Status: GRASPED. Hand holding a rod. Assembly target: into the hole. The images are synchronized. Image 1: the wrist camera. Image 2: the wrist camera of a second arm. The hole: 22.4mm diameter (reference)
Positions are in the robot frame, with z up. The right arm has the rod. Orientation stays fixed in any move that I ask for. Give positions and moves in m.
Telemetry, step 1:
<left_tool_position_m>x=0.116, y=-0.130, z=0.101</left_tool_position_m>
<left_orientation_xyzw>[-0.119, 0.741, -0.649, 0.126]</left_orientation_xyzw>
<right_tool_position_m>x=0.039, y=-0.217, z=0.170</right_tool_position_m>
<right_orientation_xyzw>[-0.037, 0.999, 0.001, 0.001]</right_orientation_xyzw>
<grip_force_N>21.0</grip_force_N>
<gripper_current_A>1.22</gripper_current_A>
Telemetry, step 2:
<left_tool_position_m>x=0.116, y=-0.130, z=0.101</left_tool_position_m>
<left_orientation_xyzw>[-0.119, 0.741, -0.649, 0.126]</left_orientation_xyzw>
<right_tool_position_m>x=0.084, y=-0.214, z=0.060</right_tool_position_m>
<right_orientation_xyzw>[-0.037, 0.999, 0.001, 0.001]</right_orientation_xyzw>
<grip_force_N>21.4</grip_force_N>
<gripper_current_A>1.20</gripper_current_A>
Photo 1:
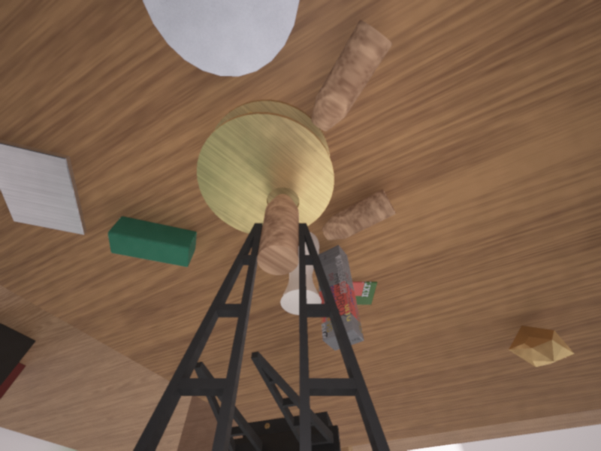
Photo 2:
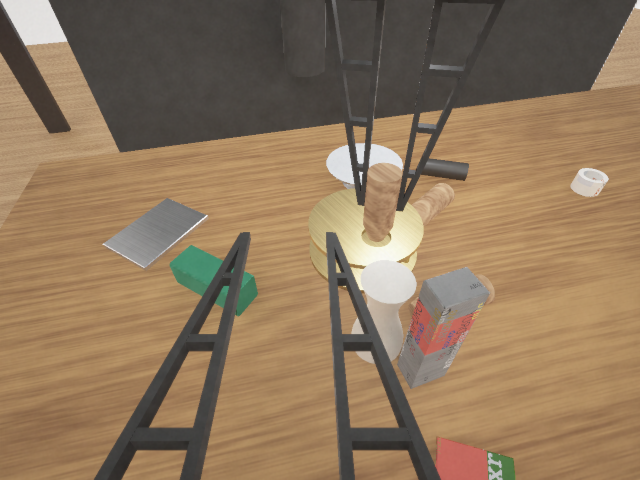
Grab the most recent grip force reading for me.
21.4 N

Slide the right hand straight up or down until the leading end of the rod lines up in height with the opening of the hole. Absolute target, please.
x=0.084, y=-0.214, z=0.060
